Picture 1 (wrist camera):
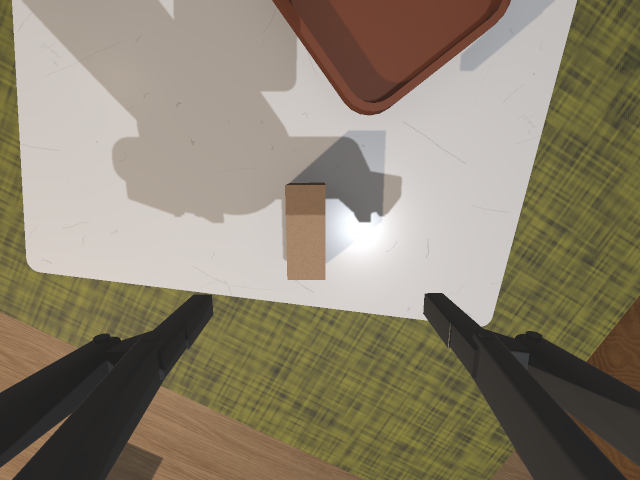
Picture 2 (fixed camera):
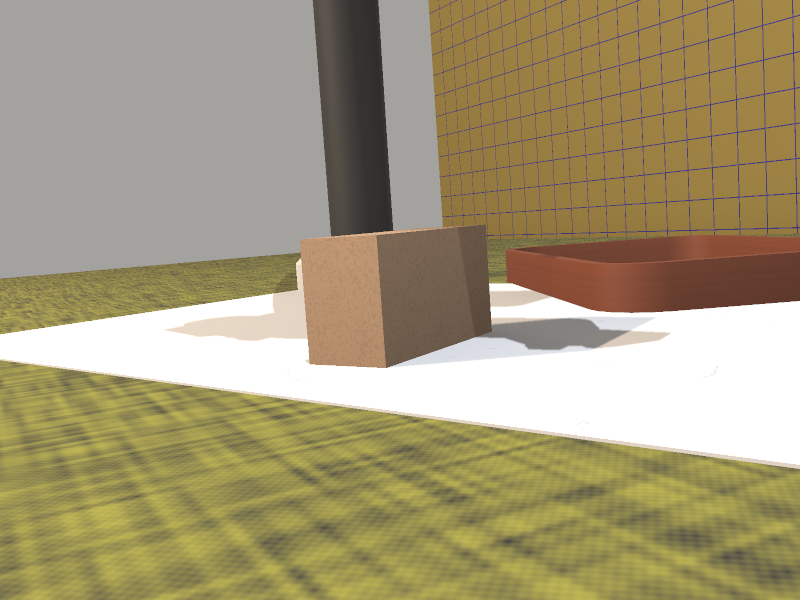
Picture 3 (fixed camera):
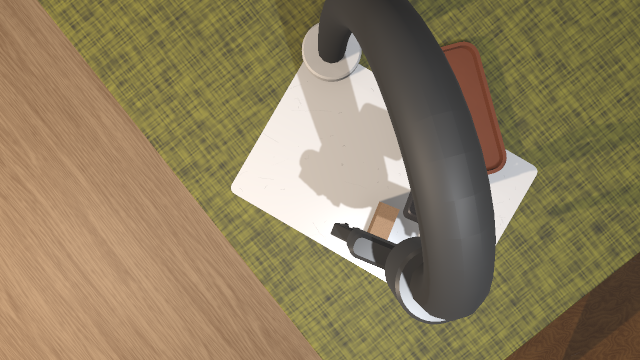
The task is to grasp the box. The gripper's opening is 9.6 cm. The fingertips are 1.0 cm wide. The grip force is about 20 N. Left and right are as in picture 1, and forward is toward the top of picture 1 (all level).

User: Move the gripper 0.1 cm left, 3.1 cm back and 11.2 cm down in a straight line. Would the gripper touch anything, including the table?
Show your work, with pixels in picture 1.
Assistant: Path of the gripper's tip: [318, 304] to [316, 284]
Height above the table: 12.4 cm to 1.2 cm
Nothing is in the way.
Answer: No.
